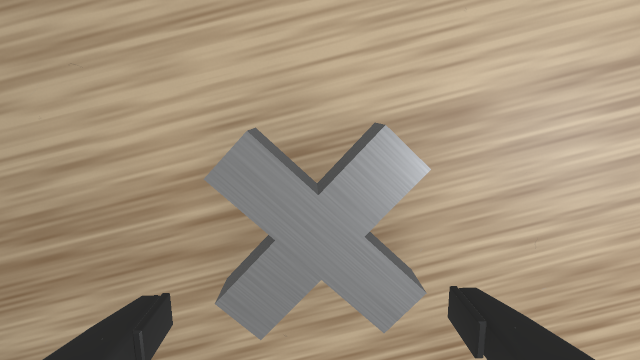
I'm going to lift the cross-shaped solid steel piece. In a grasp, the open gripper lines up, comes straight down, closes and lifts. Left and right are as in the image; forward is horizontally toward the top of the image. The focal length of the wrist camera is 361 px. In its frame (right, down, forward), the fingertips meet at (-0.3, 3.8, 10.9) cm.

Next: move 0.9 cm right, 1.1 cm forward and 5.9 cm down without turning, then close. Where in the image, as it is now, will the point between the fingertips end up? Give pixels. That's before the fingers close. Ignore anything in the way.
(329, 212)

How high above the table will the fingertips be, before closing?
0.8 cm

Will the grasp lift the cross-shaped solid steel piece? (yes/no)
yes
